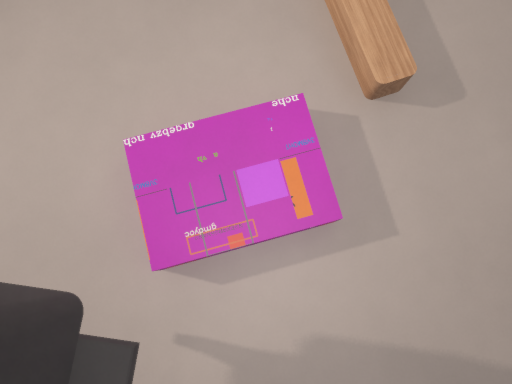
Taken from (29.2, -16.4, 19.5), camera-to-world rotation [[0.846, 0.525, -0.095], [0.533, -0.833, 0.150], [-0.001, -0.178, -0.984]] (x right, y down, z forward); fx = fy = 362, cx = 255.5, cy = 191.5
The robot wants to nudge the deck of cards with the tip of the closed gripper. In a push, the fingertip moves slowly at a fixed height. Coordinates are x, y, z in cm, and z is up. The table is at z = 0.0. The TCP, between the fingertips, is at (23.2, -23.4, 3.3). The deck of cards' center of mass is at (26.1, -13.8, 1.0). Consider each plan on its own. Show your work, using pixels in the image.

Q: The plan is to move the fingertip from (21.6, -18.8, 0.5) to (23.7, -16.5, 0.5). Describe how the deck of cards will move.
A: Center of mass: (232, 182)
Path: (109, 218) to (166, 203)
Looking along the push, its line passes 0.1 cm right of the center of mass.
That leaves almost no lever to turn it.
Answer: It slides along with almost no turn.

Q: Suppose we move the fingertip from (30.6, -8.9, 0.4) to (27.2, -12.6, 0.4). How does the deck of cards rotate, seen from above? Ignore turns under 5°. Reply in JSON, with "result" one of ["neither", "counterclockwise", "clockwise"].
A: Center of mass: (232, 182)
Path: (350, 152) to (261, 176)
The line of the push goes through the center of mass.
That leaves almost no lever to turn it.
Answer: {"result": "neither"}

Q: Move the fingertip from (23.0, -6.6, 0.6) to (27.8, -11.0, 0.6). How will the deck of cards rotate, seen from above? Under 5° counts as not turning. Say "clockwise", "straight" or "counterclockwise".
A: Center of mass: (232, 182)
Path: (255, 50) to (287, 156)
Looking along the push, its line passes 3.2 cm left of the center of mass.
Pushing on the left turns it clockwise.
Answer: clockwise

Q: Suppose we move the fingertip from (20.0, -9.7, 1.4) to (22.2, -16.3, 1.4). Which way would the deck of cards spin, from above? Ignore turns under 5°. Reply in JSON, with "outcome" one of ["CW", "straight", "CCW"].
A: Center of mass: (232, 182)
Path: (179, 60) to (140, 181)
Looking along the push, its line passes 4.5 cm right of the center of mass.
Pushing on the right turns it counterclockwise.
Answer: {"outcome": "CCW"}
